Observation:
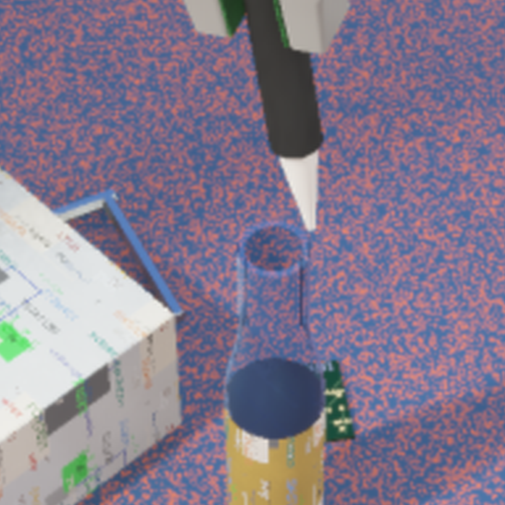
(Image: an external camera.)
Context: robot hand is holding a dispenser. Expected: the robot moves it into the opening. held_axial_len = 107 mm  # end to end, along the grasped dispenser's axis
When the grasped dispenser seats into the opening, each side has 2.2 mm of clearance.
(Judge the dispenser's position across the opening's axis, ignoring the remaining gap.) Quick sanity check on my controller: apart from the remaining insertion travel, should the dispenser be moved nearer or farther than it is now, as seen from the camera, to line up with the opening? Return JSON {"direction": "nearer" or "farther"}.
{"direction": "nearer"}
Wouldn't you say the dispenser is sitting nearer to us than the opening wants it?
No
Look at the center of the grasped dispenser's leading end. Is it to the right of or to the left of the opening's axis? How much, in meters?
0.0096 m right
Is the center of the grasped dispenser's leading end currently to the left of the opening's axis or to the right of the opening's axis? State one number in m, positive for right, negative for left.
0.0096
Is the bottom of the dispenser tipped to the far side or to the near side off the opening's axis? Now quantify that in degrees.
5° to the near side
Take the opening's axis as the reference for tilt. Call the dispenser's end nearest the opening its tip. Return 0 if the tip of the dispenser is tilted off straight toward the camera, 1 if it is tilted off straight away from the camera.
0
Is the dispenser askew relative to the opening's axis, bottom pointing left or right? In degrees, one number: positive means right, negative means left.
8
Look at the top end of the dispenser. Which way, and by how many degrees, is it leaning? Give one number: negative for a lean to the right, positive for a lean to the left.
+8°
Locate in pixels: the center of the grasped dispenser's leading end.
[311, 227]
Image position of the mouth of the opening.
[274, 248]
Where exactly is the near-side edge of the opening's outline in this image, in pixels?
[273, 271]
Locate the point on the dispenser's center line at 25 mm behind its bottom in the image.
[299, 156]
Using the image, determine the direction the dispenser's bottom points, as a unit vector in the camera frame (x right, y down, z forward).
[0.13, 0.73, 0.68]
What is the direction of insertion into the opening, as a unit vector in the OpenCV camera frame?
[0.00, 0.67, 0.74]
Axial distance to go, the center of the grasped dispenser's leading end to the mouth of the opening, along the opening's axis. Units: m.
0.0040 m
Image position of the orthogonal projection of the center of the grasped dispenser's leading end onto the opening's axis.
[274, 238]
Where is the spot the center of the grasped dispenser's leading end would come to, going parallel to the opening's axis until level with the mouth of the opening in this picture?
[311, 237]
